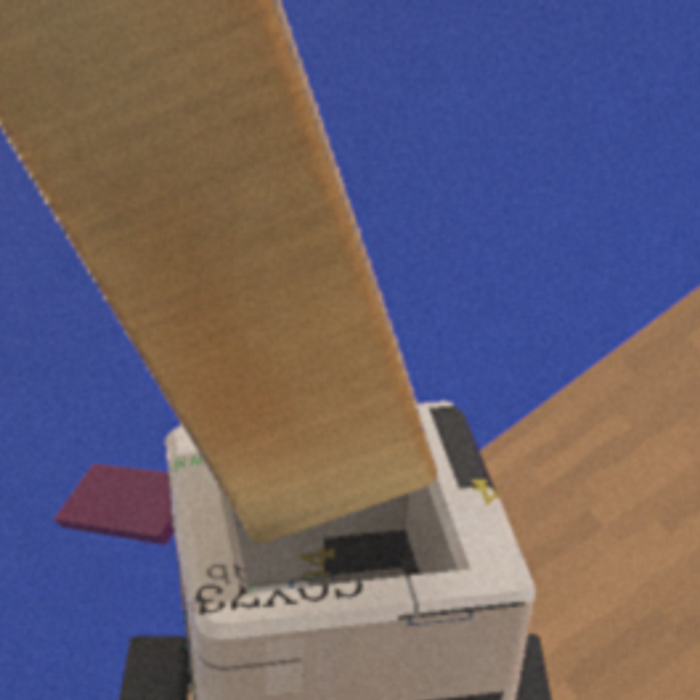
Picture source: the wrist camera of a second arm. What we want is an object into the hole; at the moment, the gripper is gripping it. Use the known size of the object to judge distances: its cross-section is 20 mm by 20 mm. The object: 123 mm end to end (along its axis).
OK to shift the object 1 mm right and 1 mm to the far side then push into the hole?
No. That move goes the wrong way. Swing the object's rear end 17° right and 16° to the far side, pivoting on its tip. Shift the object 1 mm right and 1 mm to the near side. Then push it straight in.
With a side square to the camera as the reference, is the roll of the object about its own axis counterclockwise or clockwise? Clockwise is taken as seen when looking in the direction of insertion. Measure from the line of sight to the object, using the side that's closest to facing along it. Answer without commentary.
clockwise
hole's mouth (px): (336, 506)
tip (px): (325, 438)
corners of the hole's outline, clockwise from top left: (221, 452), (413, 435), (459, 563), (249, 586)
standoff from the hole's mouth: 8 mm
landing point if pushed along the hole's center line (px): (324, 497)
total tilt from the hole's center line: 23°
